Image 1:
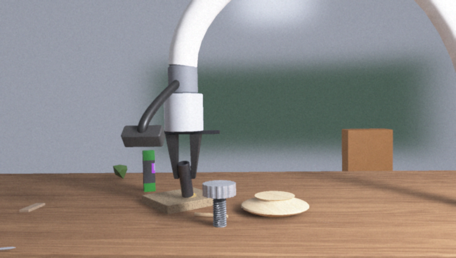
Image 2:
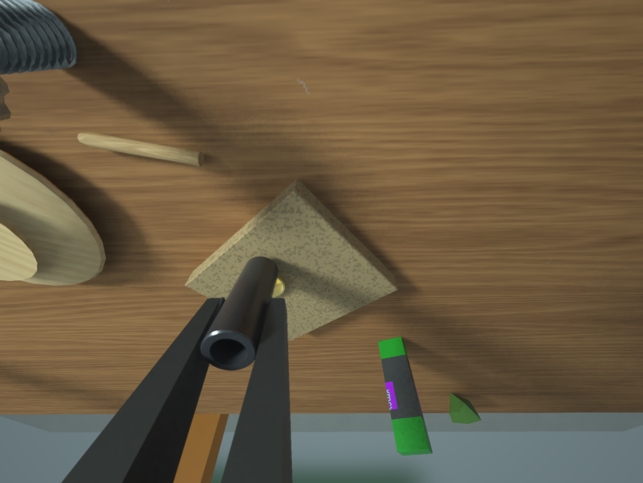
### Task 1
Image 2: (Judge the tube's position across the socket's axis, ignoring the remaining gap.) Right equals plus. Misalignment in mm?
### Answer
-6 mm
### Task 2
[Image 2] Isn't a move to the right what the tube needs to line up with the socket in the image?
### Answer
Yes
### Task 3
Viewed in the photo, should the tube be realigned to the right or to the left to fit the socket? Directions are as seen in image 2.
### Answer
Right
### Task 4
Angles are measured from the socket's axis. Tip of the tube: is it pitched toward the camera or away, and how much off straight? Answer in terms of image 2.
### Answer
Away, 17°
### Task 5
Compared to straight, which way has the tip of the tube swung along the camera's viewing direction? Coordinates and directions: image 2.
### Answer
Away from the camera
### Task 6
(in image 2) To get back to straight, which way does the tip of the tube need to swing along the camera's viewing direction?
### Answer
Toward the camera
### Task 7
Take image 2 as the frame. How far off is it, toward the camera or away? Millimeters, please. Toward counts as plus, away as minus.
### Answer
+16 mm
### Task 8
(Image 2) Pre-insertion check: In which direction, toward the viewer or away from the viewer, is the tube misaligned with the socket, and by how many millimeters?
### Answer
Toward the viewer, 16 mm
